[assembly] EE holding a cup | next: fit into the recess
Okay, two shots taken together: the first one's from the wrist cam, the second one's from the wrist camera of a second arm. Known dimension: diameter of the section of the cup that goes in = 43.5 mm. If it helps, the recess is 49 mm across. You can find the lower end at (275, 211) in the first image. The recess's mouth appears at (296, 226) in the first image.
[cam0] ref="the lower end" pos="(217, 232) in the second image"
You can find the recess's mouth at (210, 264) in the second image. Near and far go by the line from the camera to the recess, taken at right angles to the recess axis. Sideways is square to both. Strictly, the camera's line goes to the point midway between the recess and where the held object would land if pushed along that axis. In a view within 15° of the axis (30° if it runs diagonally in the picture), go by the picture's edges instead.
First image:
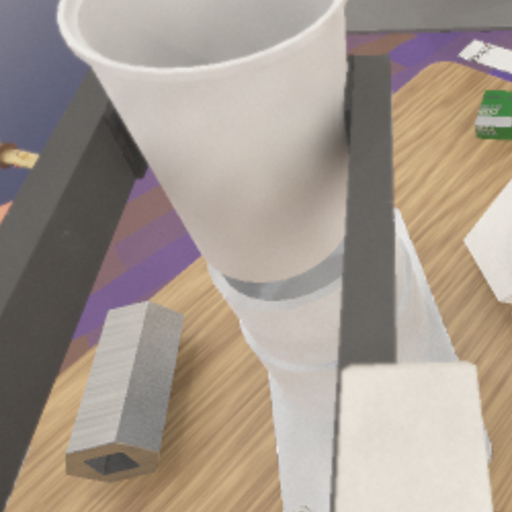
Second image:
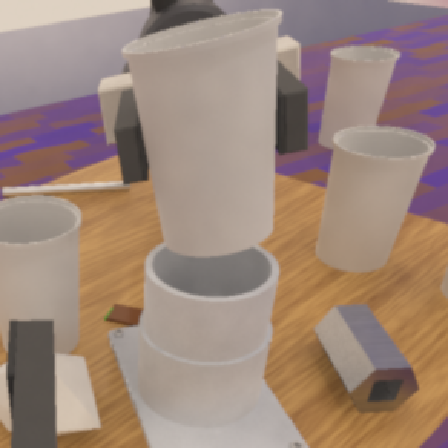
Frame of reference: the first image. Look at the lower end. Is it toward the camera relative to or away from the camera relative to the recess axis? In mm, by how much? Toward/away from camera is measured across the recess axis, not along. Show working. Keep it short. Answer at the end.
The first image: lower end at (275, 211), recess at (296, 226)
The second image: lower end at (217, 232), recess at (210, 264)
Let g be the gap along the axis, d the offset away from the first image's camera, and s the offset to the right in the first image
s ≈ -3.5 mm
In the first image it looks 6.5 mm out along the axis: 0.69 g + 0.72 d + 0.01 s = 6.5
In the second image it looks 13.3 mm out along the axis: 0.87 g - 0.41 d - 0.29 s = 13.3
Solving: g = 12.7 mm, d = -3.1 mm
=> Toward, 3.1 mm

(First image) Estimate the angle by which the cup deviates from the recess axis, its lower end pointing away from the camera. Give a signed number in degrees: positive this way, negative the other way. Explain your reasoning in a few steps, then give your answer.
Lower end at (275, 211)
50 mm back along its center line: (236, 75)
If it were straight, that would be at (201, 69)
The difference has a component of 16.5 px toward the camera
At about 2.28 px/mm, that's 16.5 / 2.28 = 7.2 mm
Its top leans asin(7.2 / 50) = 8° that way, so its lower end points away from the camera
=> +8

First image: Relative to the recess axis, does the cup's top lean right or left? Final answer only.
Right

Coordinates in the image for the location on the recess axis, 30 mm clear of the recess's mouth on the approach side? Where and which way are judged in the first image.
(262, 156)

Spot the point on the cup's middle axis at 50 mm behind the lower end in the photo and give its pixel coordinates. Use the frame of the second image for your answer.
(205, 104)

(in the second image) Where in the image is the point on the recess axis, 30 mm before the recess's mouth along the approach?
(218, 196)

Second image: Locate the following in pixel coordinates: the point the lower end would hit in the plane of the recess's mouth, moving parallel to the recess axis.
(214, 259)

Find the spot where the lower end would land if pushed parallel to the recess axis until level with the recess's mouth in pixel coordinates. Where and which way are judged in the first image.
(289, 238)
